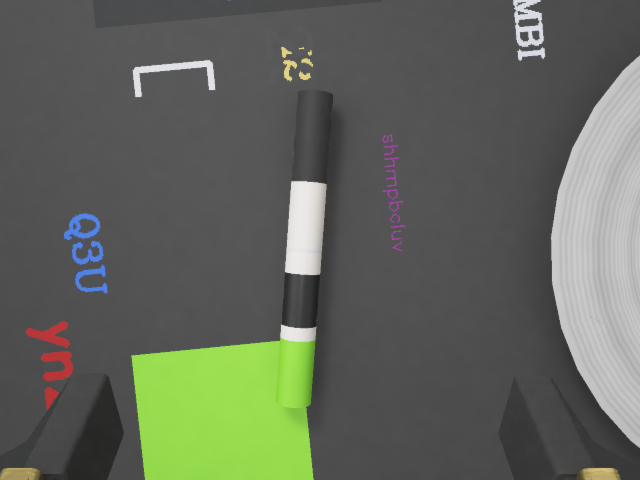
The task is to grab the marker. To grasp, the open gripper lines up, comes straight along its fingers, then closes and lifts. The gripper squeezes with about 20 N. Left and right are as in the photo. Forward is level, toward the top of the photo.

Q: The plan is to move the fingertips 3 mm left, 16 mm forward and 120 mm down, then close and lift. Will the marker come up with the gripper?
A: Yes.

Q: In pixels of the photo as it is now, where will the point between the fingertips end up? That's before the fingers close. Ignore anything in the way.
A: [306, 278]

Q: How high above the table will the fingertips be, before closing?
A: 11 mm
